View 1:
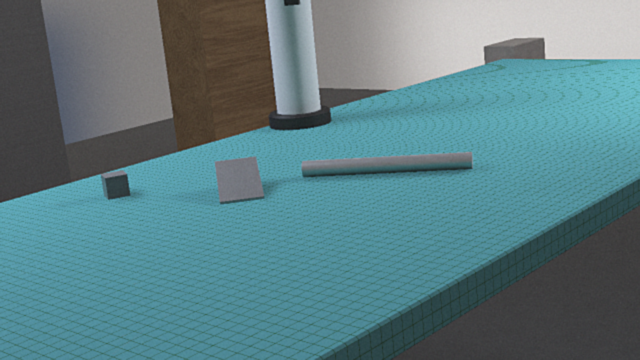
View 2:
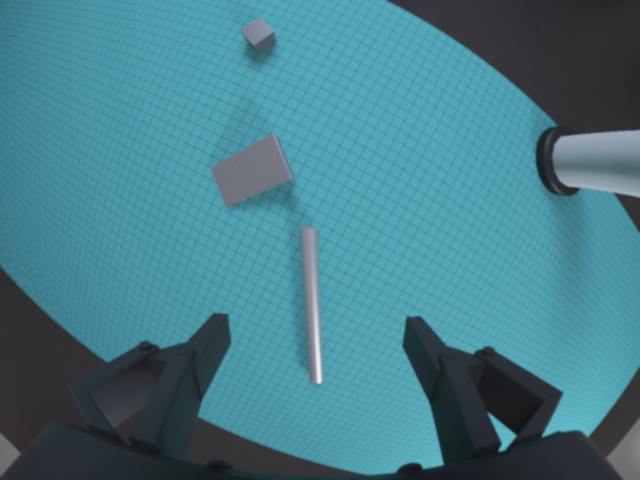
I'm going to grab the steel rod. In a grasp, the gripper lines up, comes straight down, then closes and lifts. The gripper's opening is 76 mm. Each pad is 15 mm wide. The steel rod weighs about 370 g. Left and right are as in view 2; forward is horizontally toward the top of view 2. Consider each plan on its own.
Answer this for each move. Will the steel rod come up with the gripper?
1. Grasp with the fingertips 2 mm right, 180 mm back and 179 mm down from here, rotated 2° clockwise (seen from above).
No
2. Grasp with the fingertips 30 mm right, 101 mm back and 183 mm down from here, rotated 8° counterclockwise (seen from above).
No
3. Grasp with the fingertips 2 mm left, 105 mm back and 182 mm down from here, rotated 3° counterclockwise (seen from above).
Yes
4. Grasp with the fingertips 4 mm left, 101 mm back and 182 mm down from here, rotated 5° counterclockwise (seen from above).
Yes
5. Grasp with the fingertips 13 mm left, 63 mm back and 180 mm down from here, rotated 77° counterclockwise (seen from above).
No
